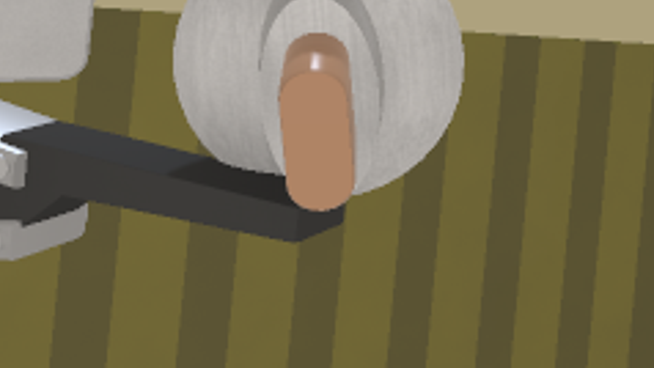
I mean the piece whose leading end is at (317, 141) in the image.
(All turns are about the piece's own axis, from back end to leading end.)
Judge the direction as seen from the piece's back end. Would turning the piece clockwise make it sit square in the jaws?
No
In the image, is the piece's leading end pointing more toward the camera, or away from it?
Toward
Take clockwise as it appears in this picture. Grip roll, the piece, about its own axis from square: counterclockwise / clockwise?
Counterclockwise
